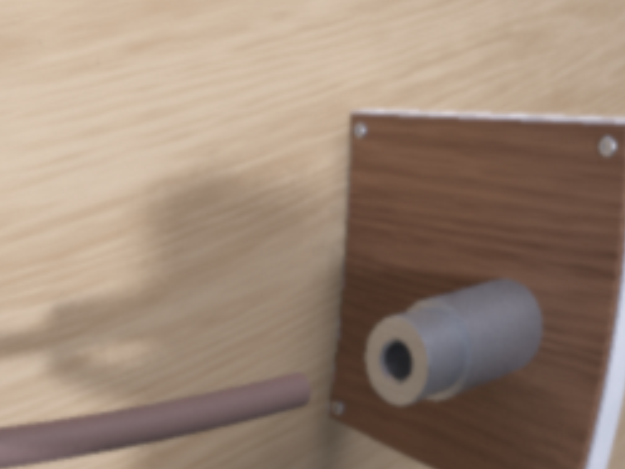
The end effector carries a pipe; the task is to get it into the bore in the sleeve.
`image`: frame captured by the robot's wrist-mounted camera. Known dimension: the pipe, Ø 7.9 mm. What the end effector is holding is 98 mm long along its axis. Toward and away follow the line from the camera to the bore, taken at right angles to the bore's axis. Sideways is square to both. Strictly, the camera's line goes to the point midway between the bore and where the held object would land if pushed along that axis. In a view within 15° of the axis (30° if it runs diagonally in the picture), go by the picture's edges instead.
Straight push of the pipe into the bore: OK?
Yes. It's lined up and straight, so slide it straight in.
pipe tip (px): [299, 389]
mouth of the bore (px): [396, 361]
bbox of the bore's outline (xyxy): [382, 342, 410, 381]
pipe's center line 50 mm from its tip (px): [94, 433]
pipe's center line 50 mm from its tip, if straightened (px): [93, 434]
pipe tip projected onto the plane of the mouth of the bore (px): [396, 361]
